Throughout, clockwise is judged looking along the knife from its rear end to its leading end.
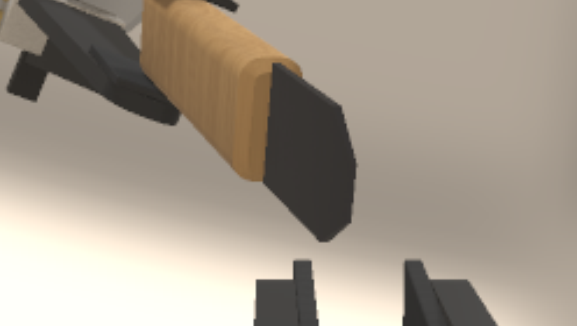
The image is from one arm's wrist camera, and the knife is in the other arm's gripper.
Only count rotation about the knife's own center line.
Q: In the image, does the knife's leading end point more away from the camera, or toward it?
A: Toward

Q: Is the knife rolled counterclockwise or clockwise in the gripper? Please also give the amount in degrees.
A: Clockwise, 20.0°
